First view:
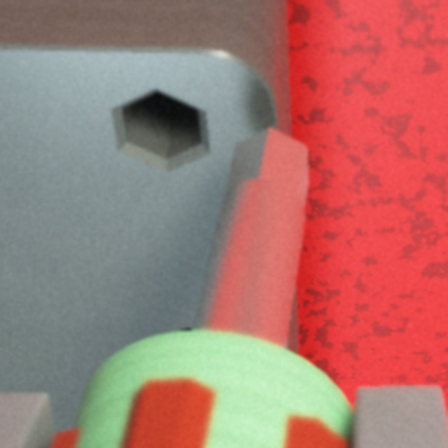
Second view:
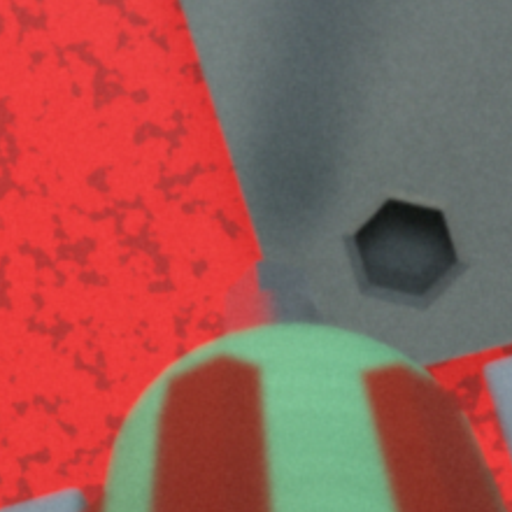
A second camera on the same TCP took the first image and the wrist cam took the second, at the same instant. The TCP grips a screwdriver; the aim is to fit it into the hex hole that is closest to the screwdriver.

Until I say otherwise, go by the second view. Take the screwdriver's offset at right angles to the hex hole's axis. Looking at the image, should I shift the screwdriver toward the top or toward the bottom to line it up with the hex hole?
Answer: Shift it toward the top of the image.
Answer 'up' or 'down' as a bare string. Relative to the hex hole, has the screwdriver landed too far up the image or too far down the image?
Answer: down
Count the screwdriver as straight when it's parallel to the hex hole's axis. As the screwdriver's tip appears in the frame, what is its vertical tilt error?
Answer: Tip tilted up
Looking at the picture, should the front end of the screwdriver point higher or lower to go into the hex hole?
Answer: lower
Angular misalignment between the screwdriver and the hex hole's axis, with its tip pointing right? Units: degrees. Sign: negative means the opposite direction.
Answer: -5.7
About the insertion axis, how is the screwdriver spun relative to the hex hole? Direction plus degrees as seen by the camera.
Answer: CCW 2.5°
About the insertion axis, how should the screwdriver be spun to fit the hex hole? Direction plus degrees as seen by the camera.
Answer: CW 2.5°
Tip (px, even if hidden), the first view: (273, 159)
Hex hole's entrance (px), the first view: (161, 131)
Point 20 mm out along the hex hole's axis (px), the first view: (144, 259)
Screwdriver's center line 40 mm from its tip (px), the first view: (224, 414)
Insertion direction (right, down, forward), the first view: [-0.02, -0.81, 0.59]
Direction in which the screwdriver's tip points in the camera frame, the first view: [0.05, -0.73, 0.68]
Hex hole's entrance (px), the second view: (405, 249)
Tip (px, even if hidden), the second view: (272, 302)
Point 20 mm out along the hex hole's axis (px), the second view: (410, 298)
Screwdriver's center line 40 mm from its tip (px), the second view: (293, 488)
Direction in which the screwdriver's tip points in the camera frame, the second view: [0.12, -0.17, 0.98]
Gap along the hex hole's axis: 5 mm
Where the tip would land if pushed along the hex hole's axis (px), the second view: (275, 291)
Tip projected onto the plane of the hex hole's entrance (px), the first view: (275, 130)
